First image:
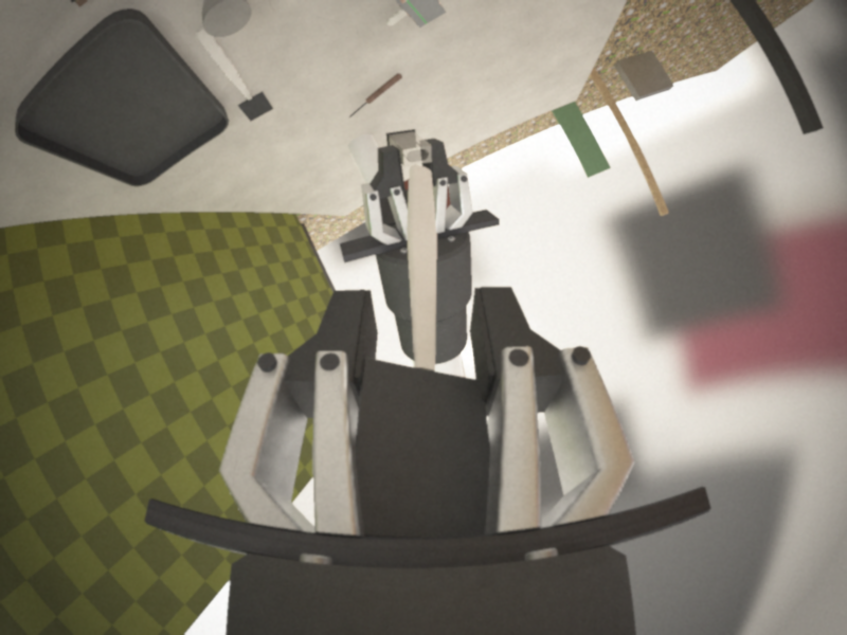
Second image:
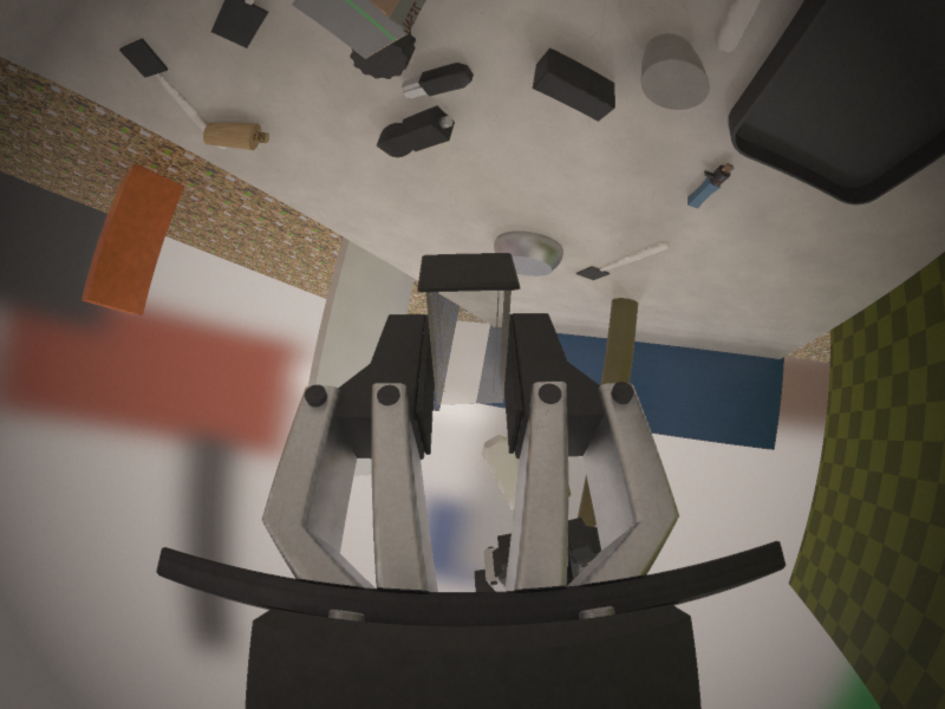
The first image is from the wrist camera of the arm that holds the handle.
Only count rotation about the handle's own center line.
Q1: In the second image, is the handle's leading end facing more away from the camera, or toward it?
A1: Toward

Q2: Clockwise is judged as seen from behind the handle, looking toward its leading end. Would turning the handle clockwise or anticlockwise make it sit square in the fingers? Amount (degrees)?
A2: 22 deg anticlockwise

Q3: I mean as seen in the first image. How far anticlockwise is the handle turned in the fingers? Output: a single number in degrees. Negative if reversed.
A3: -22

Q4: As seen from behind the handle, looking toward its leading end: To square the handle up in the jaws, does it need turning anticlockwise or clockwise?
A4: Anticlockwise

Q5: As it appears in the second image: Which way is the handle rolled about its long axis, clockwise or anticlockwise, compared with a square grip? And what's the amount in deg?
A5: 22 deg anticlockwise
